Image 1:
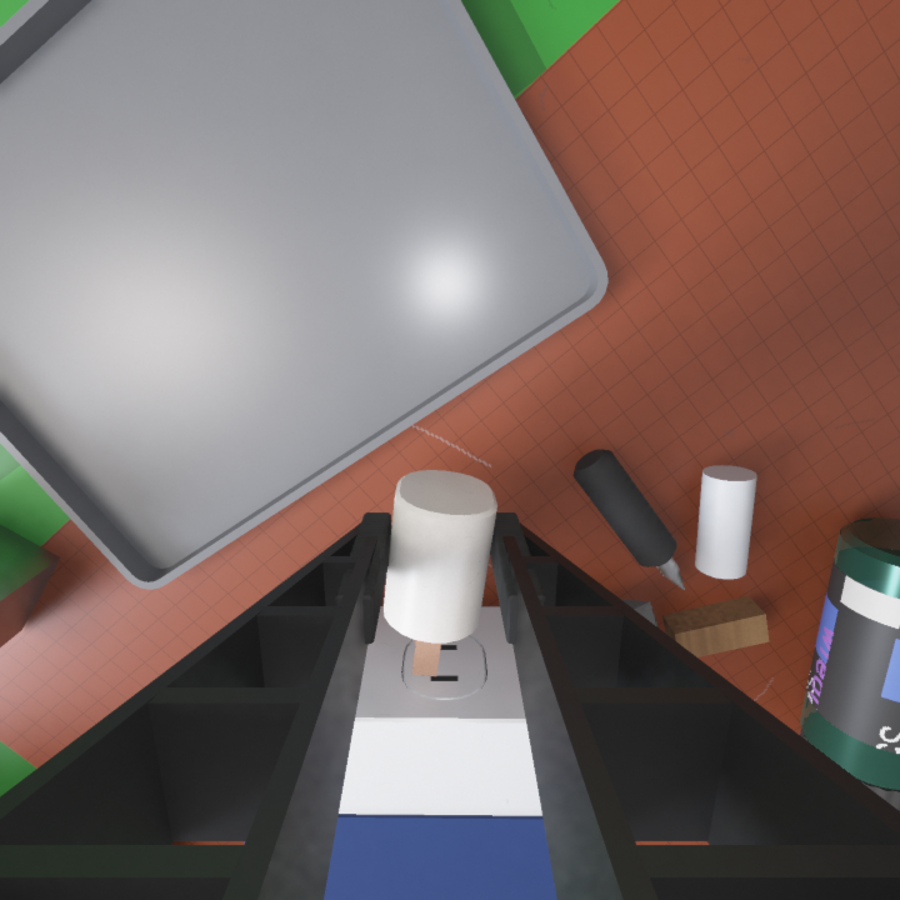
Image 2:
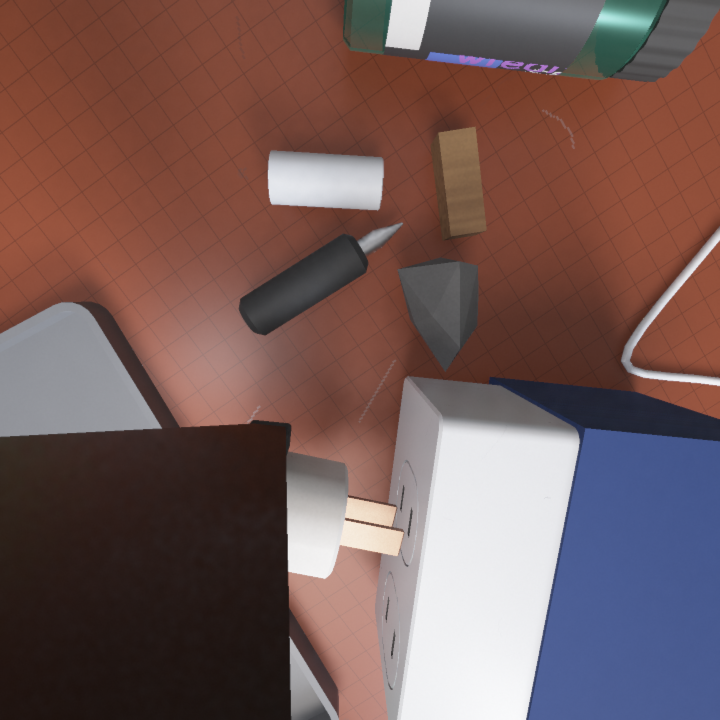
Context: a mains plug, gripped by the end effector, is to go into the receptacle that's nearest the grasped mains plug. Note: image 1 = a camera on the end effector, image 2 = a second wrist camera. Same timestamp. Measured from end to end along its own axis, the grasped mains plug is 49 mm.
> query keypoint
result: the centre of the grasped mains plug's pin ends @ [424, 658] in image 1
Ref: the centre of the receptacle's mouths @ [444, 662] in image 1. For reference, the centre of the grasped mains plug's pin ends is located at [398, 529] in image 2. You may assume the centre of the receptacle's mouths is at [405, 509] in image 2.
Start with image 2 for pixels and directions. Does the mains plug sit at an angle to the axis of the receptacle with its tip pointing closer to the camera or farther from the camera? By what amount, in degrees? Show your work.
If it were straight, the mains plug would be seen about 80° from end-on
It's seen about 77° from end-on
Its back end leans 80 - 77 = 3° closer to the camera, so its tip points farther from the camera
=> Farther, 3°
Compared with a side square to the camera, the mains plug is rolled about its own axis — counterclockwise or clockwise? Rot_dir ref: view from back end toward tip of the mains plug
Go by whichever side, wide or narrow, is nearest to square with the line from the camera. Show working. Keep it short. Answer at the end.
Across its tip, its midline runs from [395, 540] to [400, 517]
Square to the camera, that would run from [396, 542] to [399, 516]
So it's rolled about 27° clockwise
=> Clockwise
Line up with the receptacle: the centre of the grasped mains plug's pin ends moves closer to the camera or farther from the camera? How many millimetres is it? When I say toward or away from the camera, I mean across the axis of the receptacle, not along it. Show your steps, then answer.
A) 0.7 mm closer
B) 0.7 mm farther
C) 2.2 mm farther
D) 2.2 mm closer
Image 2: tip at [398, 529], receptacle at [405, 509]
Image 1: tip at [424, 658], receptacle at [444, 662]
Let g be the gap along the axis, d the offset away from image 2's camera, and s the offset downward in image 2
s ≈ 4.8 mm
In image 2 it looks 1.8 mm out along the axis: 0.98 g + 0.2 d = 1.8
In image 1 it looks -5.3 mm across the axis (right is positive): -0.46 d - 0.89 s = -5.3
Solving: g = 1.4 mm, d = 2.2 mm
=> D
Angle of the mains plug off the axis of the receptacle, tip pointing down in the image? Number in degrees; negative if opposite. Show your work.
Tip at [398, 529]
20 mm back along its center line: [321, 514]
If it were straight, that would be at [320, 522]
The difference has a component of 8.8 px up in the image
At about 4.18 px/mm, that's 8.8 / 4.18 = 2.1 mm
Its back end leans asin(2.1 / 20) = 6° that way, so its tip points down in the image
=> +6
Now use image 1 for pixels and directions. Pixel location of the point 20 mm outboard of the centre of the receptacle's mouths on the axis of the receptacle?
[444, 597]
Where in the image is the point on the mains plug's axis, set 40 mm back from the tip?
[442, 522]
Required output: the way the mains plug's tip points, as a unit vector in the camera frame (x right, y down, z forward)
[-0.12, 0.95, 0.29]
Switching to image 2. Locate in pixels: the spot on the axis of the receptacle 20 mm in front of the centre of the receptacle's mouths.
[328, 503]
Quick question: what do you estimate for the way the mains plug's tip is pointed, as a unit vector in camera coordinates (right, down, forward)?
[0.97, 0.22, 0.07]
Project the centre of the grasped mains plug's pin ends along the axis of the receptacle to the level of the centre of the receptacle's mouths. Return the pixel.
[403, 529]
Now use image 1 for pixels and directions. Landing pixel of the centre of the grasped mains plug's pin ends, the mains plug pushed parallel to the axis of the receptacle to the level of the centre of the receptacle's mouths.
[424, 663]
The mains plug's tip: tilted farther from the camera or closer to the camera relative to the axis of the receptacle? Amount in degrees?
0°
